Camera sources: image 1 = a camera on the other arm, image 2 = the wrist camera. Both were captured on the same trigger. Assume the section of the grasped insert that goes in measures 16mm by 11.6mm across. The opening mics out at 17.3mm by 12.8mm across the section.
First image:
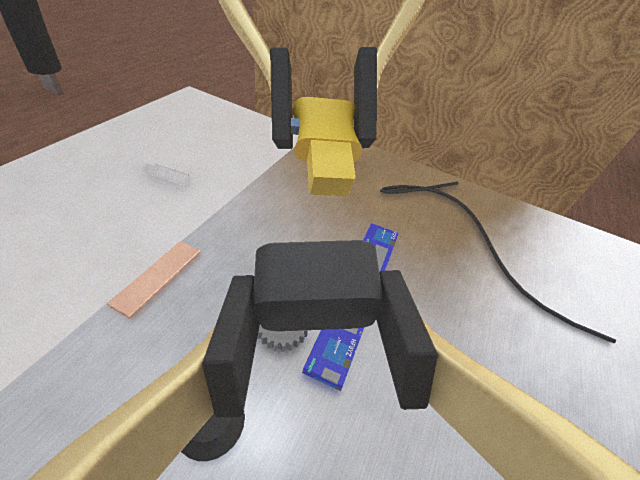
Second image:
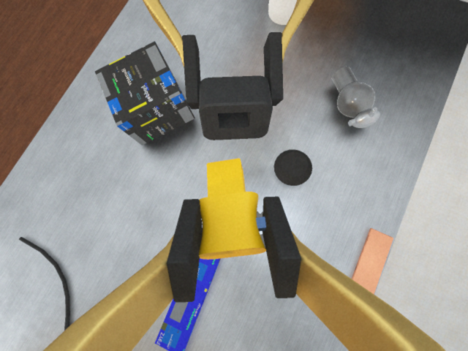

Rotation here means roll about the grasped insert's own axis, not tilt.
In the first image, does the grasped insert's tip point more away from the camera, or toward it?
toward
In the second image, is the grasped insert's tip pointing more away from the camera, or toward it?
away
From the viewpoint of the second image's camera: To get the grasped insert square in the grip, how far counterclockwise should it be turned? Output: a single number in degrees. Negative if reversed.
-9
